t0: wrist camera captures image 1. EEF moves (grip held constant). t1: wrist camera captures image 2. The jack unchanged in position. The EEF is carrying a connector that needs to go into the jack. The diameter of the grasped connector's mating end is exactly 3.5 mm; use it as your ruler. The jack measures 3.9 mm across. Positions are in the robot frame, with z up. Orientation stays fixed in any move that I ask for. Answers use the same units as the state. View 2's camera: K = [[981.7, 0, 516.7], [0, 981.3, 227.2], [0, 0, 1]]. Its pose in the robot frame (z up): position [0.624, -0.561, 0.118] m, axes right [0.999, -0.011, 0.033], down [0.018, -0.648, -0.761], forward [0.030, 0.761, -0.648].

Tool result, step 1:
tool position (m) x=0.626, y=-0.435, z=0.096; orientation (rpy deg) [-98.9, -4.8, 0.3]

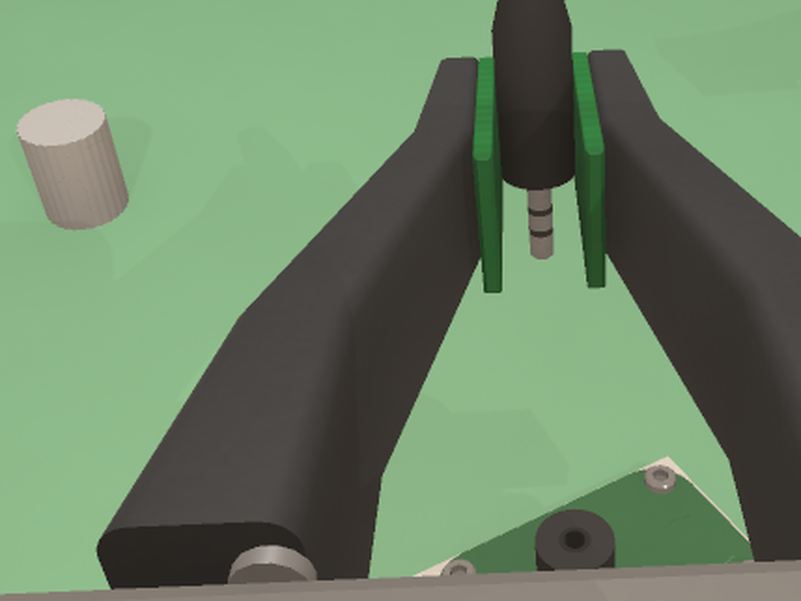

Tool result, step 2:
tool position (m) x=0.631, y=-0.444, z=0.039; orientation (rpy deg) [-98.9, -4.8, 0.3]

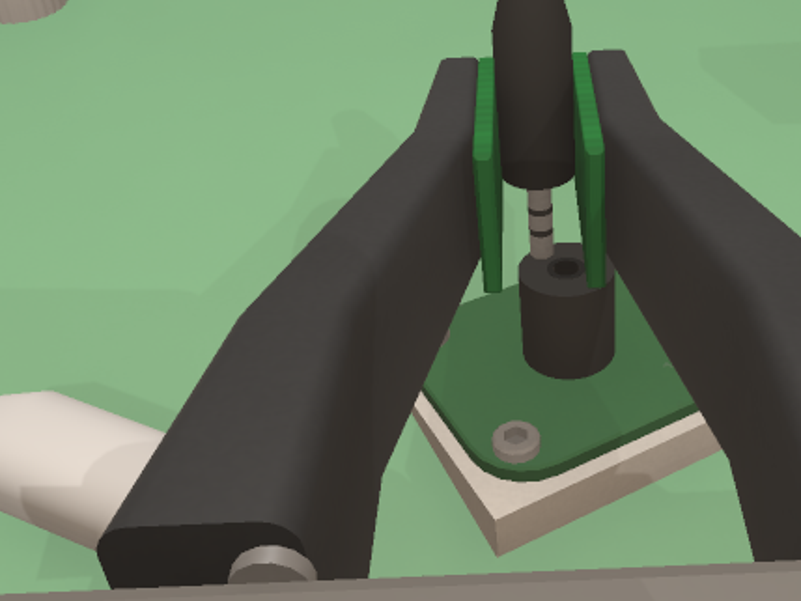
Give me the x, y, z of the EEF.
x=0.631, y=-0.444, z=0.039
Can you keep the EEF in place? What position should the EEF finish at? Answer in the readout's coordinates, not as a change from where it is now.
x=0.631, y=-0.444, z=0.039
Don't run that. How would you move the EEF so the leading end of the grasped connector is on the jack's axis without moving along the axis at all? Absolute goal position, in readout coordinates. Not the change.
x=0.634, y=-0.447, z=0.040
